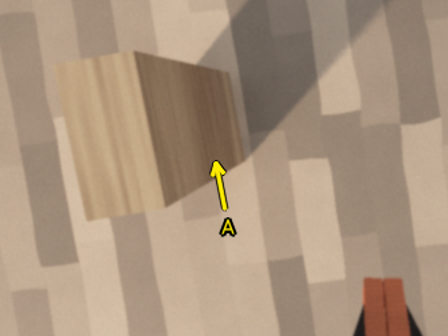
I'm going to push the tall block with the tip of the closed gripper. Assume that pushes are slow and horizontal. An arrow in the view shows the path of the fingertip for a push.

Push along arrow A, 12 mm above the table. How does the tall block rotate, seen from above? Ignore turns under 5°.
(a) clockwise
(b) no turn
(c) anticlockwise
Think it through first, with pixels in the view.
The push goes from [224, 208] to [216, 163].
In the view, it goes mostly up.
The center of mass is at [176, 126]. Projected to the push's height, it's at [208, 121].
The push's line passes through the center of mass.
Pushing up, through the center of mass, slides it with almost no turn.
Answer: b
